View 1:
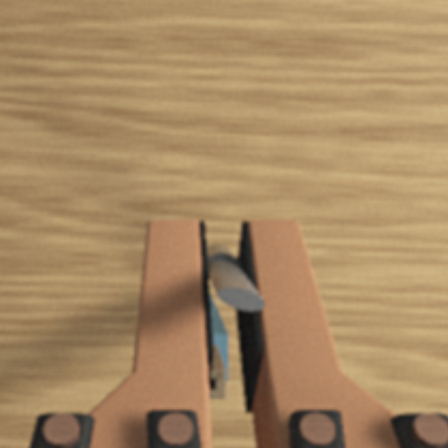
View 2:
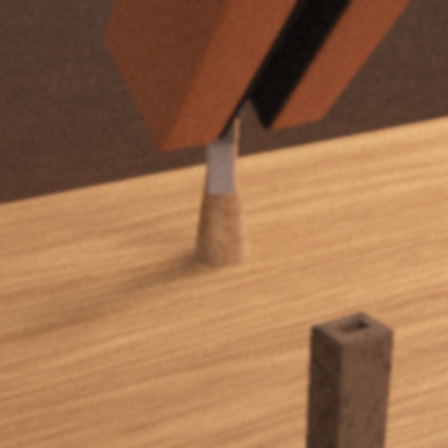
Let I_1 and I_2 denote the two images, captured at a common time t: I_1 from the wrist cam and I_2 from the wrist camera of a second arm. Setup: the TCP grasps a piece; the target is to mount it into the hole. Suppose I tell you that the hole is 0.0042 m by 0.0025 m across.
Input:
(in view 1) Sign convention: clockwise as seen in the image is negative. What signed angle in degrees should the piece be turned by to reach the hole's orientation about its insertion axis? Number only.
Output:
15

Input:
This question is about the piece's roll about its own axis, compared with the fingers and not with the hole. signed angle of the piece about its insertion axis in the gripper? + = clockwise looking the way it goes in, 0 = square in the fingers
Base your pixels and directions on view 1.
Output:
+15°

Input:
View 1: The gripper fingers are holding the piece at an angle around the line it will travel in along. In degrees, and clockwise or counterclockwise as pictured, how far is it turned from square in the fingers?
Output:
15 degrees, clockwise

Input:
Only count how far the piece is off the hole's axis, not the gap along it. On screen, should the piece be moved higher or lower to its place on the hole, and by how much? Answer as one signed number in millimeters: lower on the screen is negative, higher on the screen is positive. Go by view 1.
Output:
-32.2 mm
